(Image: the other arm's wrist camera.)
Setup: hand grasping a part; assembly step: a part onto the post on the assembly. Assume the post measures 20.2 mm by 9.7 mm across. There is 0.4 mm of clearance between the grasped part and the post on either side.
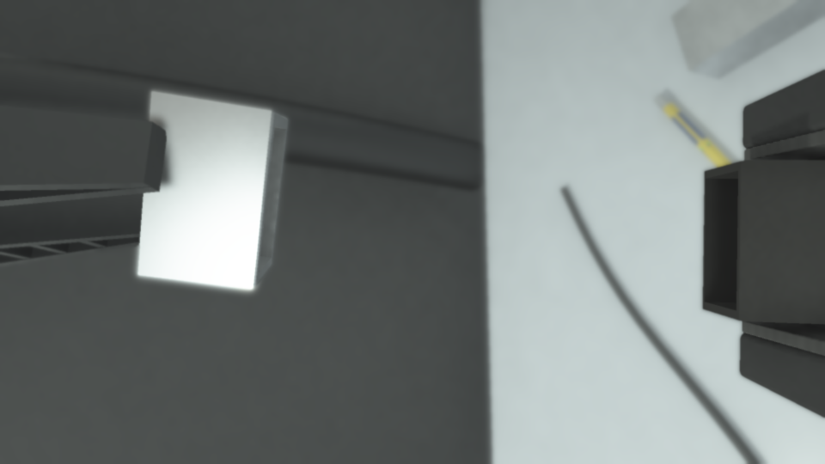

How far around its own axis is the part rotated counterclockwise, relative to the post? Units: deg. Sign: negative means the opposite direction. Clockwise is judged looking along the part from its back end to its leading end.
-9
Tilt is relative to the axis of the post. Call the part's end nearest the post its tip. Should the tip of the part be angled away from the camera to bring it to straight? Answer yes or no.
no
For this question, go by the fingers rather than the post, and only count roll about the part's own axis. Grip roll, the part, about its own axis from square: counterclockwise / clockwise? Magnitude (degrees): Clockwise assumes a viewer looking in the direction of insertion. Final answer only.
21° clockwise
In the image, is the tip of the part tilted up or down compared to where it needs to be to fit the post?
down
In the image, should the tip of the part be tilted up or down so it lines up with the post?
up
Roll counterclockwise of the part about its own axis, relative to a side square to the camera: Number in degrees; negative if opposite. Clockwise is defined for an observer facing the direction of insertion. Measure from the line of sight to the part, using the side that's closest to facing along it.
-6
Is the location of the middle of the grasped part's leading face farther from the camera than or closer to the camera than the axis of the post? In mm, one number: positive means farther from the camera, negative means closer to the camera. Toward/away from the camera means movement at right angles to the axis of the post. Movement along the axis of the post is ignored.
0.5
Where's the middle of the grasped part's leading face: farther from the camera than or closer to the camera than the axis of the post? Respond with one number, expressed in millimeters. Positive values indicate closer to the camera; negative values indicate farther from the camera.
-0.5
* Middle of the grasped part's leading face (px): (273, 197)
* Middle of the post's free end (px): (720, 240)
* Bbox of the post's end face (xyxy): [702, 160, 741, 321]
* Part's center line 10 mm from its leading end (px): (204, 187)
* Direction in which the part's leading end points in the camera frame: [0.98, 0.13, 0.13]
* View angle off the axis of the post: 64°
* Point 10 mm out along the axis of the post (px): (642, 238)
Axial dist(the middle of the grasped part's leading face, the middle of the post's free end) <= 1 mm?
No
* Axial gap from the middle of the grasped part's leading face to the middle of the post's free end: 63.4 mm
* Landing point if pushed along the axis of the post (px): (719, 201)
